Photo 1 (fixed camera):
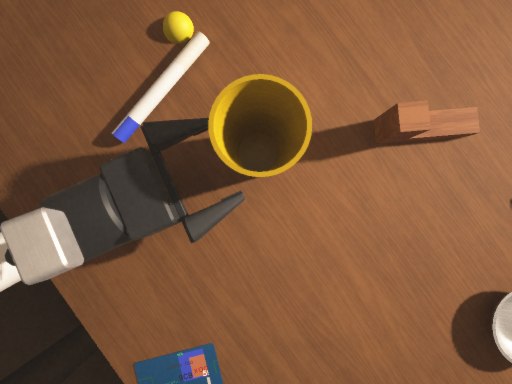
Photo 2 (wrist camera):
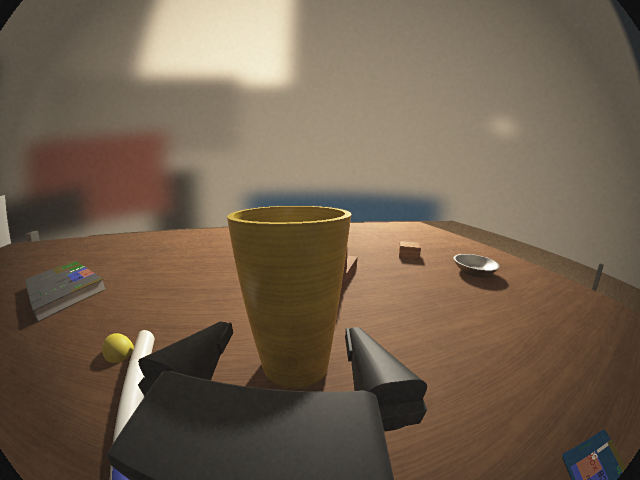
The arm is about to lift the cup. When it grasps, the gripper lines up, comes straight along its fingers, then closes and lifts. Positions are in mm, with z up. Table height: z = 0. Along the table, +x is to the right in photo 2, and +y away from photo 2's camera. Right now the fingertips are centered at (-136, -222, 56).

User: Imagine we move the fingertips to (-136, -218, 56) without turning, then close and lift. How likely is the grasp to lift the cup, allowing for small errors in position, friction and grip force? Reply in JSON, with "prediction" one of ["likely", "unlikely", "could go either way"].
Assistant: {"prediction": "unlikely"}

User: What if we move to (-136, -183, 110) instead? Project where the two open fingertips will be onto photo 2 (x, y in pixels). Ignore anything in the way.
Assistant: (243, 218) and (342, 218)

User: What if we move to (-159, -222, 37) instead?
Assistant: (204, 348) and (303, 358)

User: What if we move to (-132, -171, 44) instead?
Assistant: (261, 303) and (343, 304)

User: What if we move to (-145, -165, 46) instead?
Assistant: (247, 296) and (326, 298)

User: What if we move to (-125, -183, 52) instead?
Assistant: (266, 301) and (355, 302)

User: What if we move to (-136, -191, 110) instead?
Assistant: (239, 220) and (344, 220)

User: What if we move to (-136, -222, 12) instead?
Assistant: (245, 380) and (340, 385)

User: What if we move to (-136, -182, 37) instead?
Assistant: (253, 317) and (338, 320)
